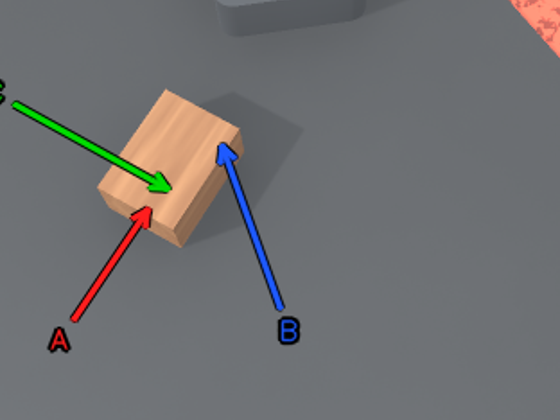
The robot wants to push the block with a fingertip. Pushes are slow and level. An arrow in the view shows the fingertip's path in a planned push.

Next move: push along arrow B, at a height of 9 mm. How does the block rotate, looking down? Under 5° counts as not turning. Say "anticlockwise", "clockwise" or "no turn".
anticlockwise

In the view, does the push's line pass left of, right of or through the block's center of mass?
Right of it

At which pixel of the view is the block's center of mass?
(173, 168)

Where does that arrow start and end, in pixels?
From (280, 307) to (222, 146)
